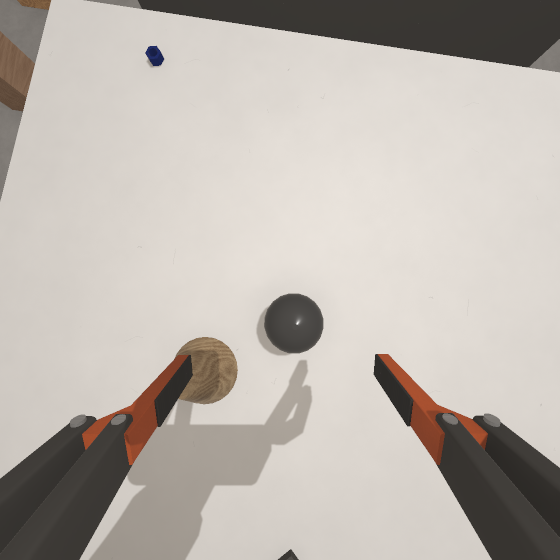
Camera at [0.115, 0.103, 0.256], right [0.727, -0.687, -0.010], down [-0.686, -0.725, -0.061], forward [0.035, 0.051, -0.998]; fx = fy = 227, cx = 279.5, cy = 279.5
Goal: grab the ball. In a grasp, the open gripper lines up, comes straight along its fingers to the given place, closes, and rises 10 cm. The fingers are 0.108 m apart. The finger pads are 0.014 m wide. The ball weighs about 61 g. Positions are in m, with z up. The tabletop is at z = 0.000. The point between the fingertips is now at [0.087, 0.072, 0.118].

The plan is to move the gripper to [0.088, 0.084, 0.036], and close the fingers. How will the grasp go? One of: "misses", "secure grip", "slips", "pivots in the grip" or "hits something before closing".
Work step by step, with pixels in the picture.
Open fingertips: [218, 327] and [332, 327]
Their height above the table: 0.036 m
Way in: clear.
The fingers overlap it by 0.021 m from their tips.
Width at the pads: 0.055 m
Once gripped, the pads press on it about 10° from head-on.
Weight: about 61 g
Center of mass: [293, 322]
The pads can hold that.
Answer: secure grip
